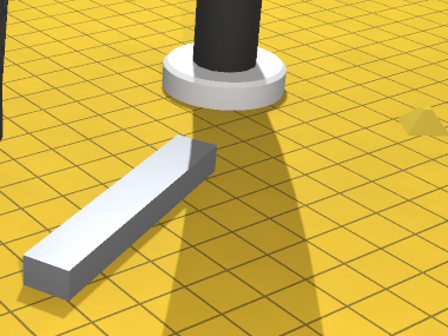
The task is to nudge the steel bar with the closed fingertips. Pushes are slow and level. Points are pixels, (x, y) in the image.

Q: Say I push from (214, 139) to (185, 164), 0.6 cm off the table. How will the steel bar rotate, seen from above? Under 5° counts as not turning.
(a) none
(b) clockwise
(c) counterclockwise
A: a
